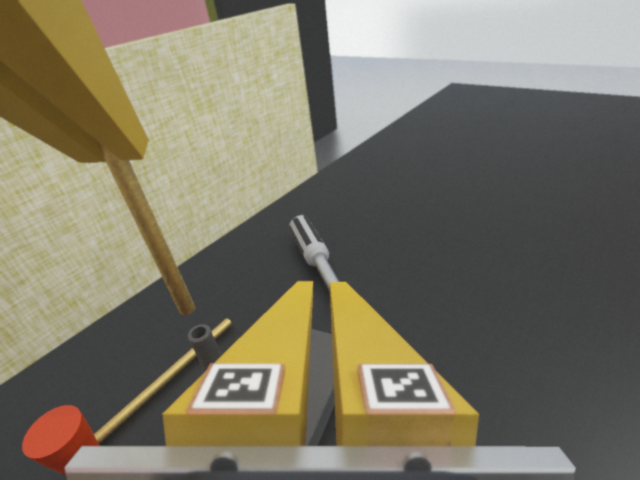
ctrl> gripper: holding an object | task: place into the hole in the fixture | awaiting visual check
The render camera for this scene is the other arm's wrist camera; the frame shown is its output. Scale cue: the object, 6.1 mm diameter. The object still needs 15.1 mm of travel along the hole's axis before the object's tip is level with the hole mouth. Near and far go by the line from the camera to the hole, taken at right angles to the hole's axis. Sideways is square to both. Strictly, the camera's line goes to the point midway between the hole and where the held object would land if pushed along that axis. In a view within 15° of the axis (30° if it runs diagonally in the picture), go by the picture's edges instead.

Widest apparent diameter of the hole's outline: 16 px
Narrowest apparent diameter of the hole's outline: 10 px
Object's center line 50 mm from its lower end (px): (135, 199)
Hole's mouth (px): (198, 332)
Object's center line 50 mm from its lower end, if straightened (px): (135, 199)
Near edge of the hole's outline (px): (200, 337)
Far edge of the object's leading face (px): (185, 304)
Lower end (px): (187, 309)
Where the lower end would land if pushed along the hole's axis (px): (199, 334)
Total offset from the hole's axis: 0.12 cm
